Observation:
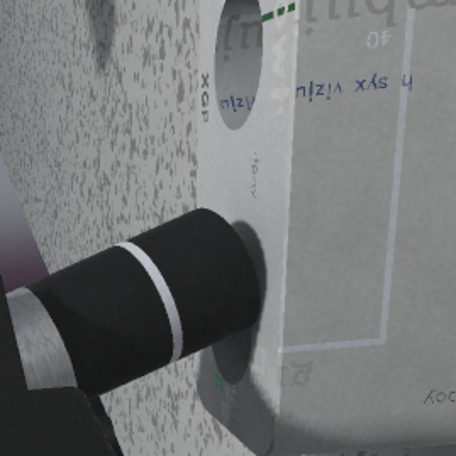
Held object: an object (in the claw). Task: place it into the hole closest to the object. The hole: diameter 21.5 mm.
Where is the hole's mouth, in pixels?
(229, 322)
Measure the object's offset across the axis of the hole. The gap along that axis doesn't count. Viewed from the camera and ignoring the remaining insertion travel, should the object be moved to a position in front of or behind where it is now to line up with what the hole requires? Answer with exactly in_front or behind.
behind
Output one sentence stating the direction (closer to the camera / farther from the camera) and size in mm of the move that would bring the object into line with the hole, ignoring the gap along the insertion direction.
Move it 8.2 mm farther from the camera.
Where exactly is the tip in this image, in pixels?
(221, 269)
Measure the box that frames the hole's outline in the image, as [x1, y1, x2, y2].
[209, 258, 252, 384]
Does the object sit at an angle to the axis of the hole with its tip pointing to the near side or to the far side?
far side
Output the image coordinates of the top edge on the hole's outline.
(226, 258)
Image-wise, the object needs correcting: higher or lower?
Lower
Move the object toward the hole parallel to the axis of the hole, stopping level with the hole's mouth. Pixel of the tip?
(244, 266)
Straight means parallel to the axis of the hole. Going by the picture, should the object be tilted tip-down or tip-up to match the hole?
tip-down
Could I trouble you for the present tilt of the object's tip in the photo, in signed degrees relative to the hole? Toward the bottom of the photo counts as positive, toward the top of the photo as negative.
-18.8°
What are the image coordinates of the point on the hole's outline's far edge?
(209, 322)
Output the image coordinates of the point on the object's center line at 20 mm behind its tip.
(108, 319)
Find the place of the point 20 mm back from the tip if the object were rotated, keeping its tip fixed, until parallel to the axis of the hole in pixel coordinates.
(95, 281)
